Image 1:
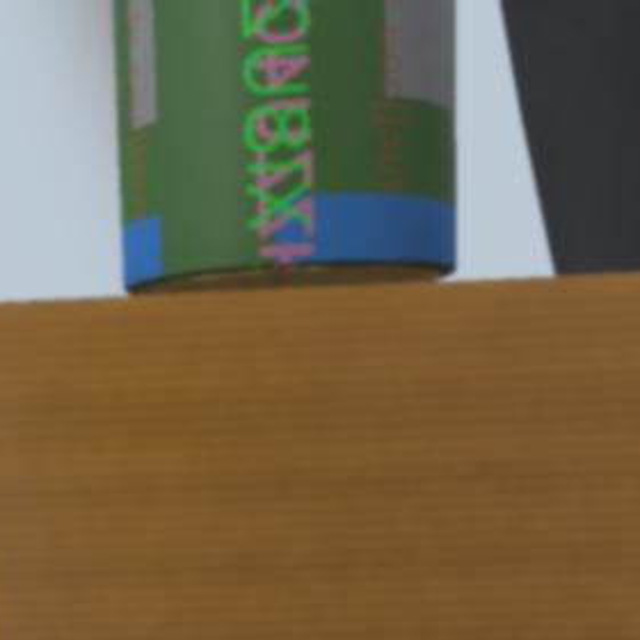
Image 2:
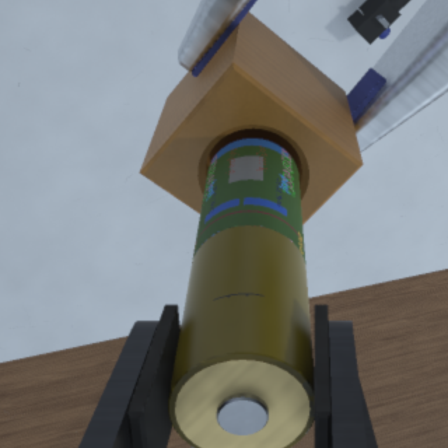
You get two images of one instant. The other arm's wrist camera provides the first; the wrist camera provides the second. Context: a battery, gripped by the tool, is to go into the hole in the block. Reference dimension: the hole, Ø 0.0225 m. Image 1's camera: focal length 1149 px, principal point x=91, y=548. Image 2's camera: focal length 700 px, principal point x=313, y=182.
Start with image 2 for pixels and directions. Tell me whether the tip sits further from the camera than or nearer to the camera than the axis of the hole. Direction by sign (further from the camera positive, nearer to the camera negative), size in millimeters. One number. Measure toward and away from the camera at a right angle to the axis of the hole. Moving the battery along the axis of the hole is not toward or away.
0
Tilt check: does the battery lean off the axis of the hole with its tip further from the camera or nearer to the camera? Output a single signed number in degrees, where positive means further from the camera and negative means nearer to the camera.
0.2
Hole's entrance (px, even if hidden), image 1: x=286, y=315
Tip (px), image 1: x=286, y=287
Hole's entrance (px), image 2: x=253, y=175
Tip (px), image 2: x=253, y=179
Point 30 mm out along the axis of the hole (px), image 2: x=249, y=247
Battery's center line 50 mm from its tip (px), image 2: x=247, y=319
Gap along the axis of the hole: 2 mm
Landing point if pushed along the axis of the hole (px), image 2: x=253, y=176
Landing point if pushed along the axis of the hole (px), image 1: x=286, y=315
